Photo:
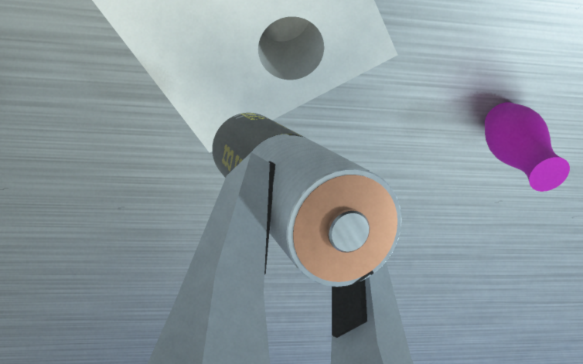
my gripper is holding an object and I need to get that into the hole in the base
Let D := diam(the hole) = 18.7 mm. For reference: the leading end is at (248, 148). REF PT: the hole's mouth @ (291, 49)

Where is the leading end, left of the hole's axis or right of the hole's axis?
Left
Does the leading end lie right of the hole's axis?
No
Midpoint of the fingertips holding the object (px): (305, 198)
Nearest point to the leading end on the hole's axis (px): (303, 93)
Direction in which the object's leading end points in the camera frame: [-0.33, -0.25, 0.91]
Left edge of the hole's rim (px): (258, 54)
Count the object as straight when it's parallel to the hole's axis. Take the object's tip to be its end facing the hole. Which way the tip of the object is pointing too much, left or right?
It points too much to the left.
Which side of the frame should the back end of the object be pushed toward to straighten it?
Left
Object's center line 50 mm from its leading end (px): (313, 201)
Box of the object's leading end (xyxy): [211, 112, 282, 183]
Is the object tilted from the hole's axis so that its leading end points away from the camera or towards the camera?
Away
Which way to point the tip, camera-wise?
Toward the camera.
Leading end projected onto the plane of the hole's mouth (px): (244, 98)
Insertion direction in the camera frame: [-0.14, -0.59, 0.80]
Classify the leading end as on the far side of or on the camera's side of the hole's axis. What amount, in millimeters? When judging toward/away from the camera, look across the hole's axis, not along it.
Far side, 12.8 mm
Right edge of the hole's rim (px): (324, 44)
